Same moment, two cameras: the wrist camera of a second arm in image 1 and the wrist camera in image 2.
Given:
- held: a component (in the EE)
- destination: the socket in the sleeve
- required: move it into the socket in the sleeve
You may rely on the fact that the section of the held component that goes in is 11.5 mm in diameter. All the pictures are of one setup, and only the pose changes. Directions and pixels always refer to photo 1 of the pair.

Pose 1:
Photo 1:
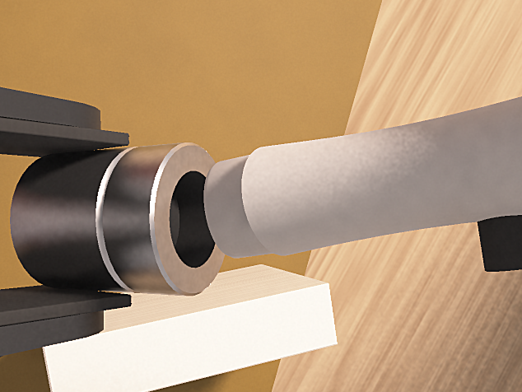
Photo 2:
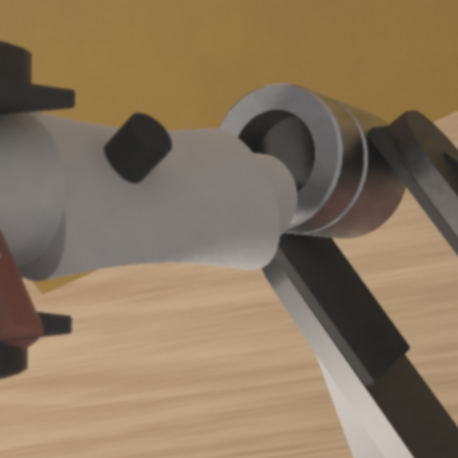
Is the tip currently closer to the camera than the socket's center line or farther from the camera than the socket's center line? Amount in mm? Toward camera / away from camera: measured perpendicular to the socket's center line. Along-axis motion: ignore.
closer, 7.4 mm
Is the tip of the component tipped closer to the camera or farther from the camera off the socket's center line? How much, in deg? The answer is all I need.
closer, 1.8 degrees

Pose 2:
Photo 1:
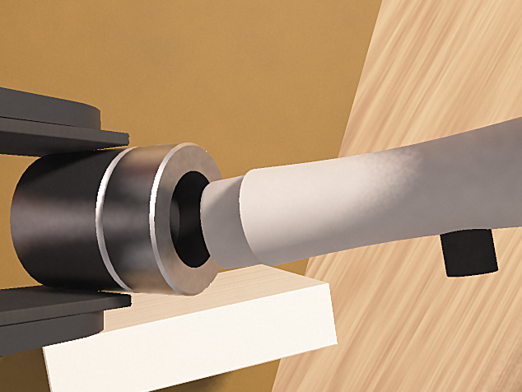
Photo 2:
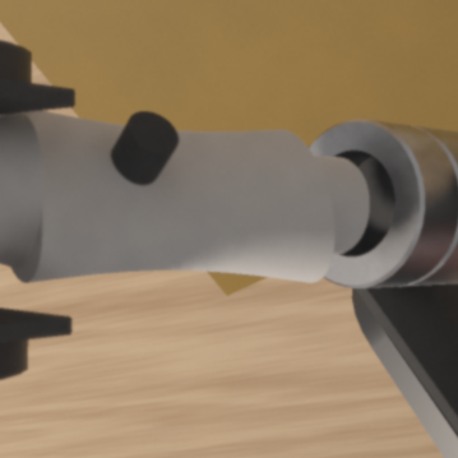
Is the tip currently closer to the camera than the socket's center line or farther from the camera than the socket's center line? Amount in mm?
closer, 1.2 mm
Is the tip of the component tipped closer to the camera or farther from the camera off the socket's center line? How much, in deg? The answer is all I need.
closer, 7.5 degrees

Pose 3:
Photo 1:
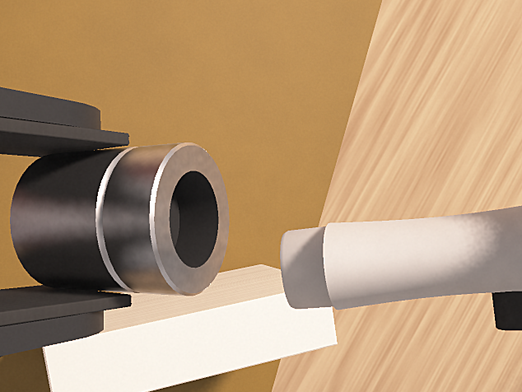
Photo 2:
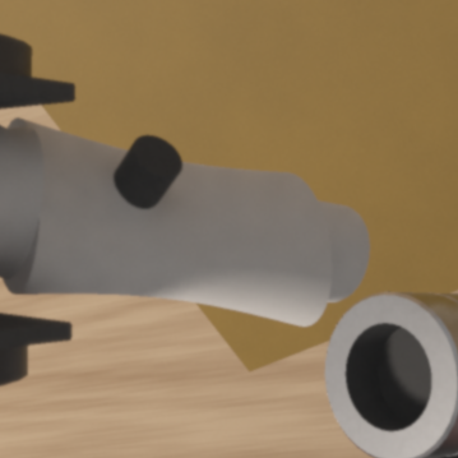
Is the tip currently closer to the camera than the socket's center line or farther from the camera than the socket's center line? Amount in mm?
farther, 12.8 mm
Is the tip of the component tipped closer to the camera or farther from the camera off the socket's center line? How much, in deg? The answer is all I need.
closer, 9.8 degrees

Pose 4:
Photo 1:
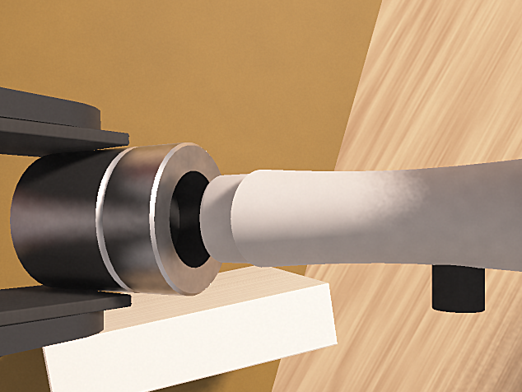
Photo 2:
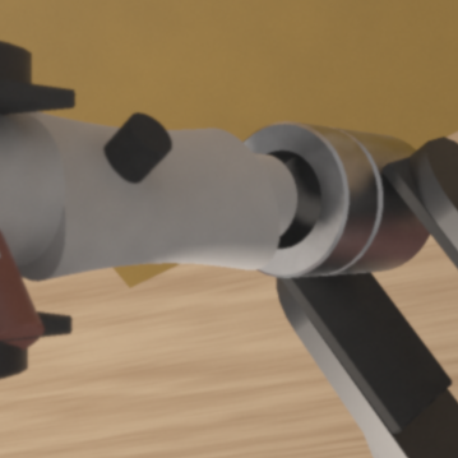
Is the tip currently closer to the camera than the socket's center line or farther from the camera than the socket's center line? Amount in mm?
0.0 mm
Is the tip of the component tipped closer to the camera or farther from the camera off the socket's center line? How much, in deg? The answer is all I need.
0.0 degrees

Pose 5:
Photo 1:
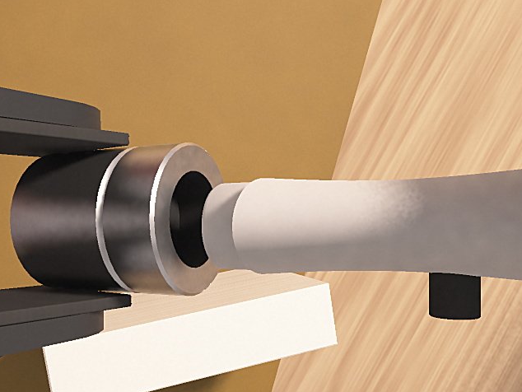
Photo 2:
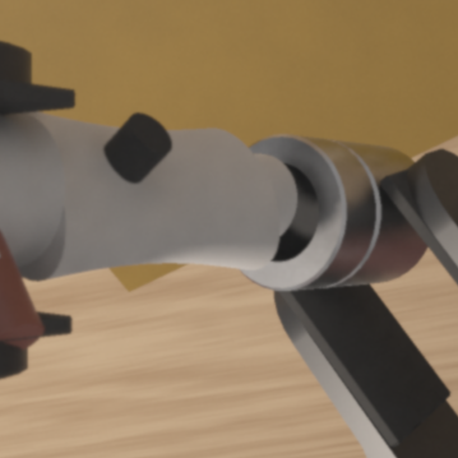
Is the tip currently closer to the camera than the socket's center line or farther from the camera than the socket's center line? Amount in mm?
farther, 1.4 mm
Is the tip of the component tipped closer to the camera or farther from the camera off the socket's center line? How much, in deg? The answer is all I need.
0.0 degrees

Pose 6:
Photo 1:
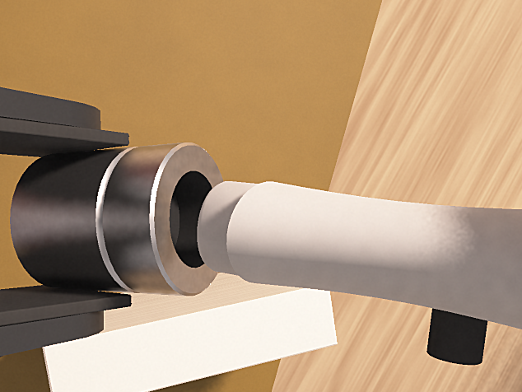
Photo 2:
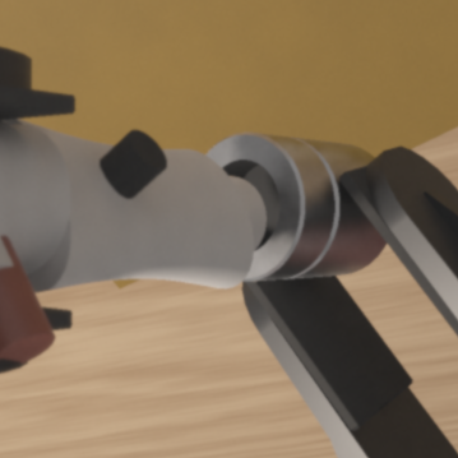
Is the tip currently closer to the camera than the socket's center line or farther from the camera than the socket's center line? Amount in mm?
closer, 2.9 mm
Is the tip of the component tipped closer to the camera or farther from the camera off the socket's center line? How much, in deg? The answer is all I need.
farther, 2.1 degrees
